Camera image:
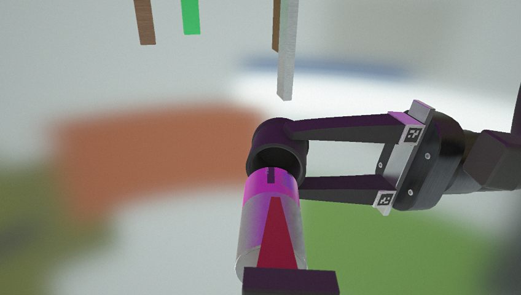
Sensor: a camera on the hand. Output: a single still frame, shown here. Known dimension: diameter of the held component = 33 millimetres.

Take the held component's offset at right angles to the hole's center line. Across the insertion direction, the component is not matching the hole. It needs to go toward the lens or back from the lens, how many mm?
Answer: Back from the lens, 2.5 mm.
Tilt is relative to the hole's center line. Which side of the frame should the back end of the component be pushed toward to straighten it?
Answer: Left
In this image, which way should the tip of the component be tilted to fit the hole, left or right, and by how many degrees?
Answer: Right, 6.4 degrees
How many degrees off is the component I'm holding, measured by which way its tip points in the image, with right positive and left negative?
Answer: -6.4°
